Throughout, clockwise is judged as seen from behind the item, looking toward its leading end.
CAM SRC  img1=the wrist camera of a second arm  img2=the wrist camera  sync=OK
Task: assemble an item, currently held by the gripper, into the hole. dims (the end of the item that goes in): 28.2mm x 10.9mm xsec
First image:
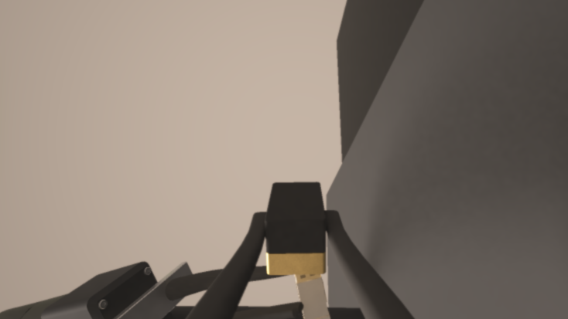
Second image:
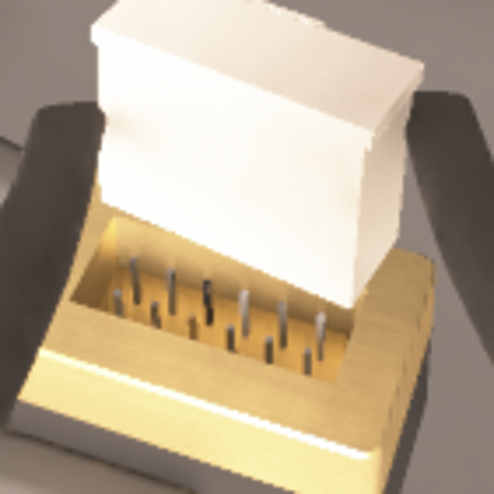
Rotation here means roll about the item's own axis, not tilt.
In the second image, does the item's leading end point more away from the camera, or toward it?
Away
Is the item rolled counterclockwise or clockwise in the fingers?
Clockwise
